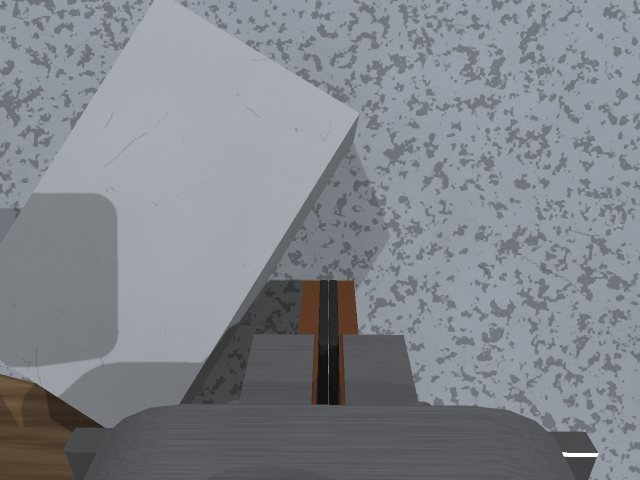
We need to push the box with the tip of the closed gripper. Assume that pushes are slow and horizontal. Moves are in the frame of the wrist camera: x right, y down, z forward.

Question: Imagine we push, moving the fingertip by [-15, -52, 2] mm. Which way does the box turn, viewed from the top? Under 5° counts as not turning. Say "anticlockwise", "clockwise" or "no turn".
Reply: anticlockwise

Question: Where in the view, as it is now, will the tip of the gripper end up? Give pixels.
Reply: [280, 144]

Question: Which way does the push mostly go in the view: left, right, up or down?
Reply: up

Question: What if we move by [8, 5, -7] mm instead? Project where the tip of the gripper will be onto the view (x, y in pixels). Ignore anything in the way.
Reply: [355, 332]

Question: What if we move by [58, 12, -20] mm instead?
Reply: [548, 365]

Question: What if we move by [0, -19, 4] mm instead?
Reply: [328, 247]

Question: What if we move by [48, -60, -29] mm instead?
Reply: [523, 85]

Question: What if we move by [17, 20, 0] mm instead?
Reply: [384, 374]
